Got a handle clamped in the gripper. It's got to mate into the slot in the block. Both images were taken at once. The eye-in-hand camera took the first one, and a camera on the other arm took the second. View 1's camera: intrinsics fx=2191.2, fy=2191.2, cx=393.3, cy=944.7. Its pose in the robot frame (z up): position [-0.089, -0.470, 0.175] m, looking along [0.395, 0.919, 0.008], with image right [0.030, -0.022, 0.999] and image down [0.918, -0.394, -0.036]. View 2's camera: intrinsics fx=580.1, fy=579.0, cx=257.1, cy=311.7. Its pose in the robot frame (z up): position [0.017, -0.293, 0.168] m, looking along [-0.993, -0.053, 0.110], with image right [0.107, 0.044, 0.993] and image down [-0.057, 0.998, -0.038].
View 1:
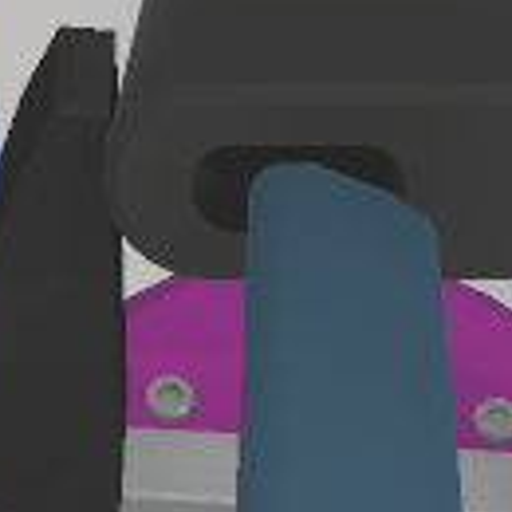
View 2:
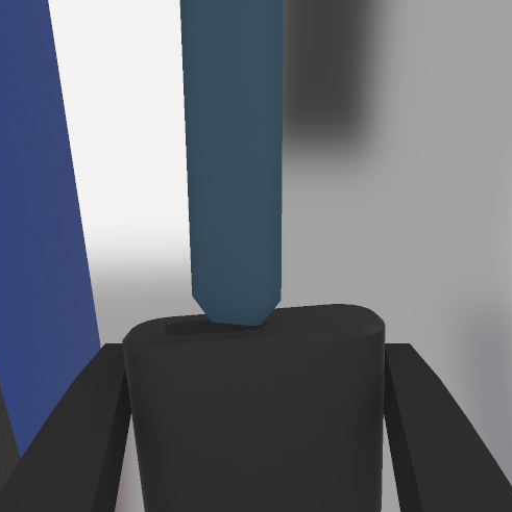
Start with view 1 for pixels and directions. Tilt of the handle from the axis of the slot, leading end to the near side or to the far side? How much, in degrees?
far side, 0.7 deg
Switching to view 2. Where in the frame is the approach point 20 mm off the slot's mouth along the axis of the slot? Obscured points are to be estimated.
[205, 200]
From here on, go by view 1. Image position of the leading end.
[343, 195]
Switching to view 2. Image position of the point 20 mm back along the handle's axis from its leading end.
[234, 194]
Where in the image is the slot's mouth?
[215, 325]
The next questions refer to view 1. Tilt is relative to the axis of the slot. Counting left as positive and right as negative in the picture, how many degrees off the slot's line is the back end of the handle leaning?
-2.5°
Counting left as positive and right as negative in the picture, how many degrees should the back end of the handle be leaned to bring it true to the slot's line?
2.5°
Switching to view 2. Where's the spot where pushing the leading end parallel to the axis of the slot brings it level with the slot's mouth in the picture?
[236, 324]
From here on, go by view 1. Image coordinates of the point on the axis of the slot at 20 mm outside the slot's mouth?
[284, 321]
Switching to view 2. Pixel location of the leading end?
[236, 321]
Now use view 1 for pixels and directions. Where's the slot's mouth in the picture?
[298, 189]
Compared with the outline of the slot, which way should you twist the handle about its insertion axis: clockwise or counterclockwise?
Twist it counterclockwise.
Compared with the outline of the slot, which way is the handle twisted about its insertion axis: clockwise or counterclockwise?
It's twisted clockwise.
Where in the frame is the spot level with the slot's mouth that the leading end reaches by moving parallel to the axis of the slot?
[343, 192]
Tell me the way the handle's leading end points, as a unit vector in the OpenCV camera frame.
[-0.03, -0.69, 0.72]
